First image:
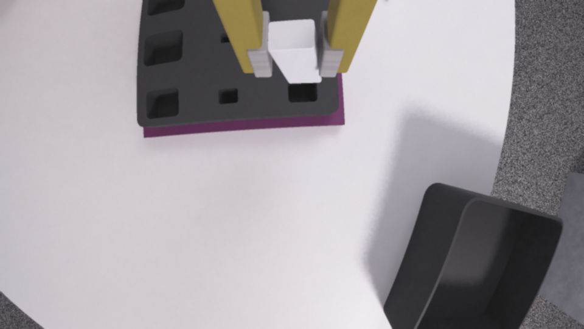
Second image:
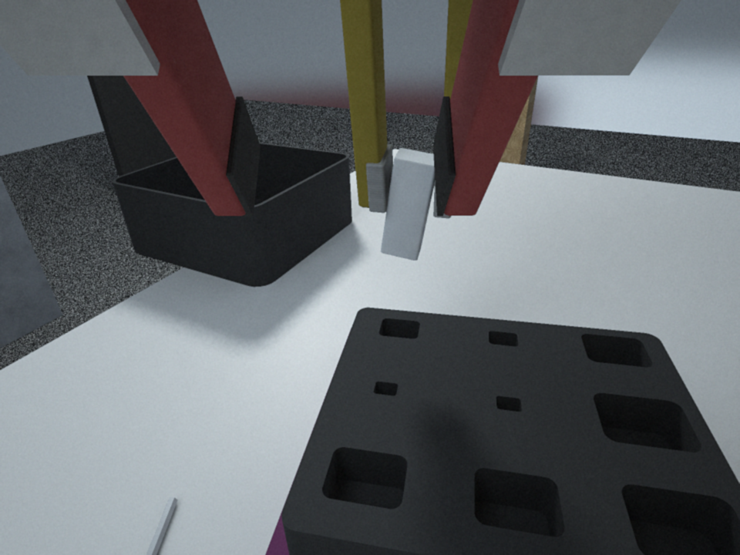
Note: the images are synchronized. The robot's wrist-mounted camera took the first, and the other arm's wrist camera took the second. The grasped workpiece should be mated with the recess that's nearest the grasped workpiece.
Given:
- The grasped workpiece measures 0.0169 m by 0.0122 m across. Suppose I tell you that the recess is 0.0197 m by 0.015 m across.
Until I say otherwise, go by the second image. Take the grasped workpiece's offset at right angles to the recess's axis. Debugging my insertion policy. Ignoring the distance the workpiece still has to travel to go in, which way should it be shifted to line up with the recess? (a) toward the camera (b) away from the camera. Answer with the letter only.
b

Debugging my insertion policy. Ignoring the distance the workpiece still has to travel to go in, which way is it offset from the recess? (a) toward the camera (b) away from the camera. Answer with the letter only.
a

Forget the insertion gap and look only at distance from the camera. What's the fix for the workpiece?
Move it away from the camera.

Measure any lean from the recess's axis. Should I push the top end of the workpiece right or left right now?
Left

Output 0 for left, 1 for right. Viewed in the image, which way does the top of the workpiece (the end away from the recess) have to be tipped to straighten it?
0

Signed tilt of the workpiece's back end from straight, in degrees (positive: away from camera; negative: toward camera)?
-6°

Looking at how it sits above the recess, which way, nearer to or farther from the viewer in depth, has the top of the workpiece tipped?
Toward the viewer

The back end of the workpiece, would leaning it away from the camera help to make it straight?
Yes
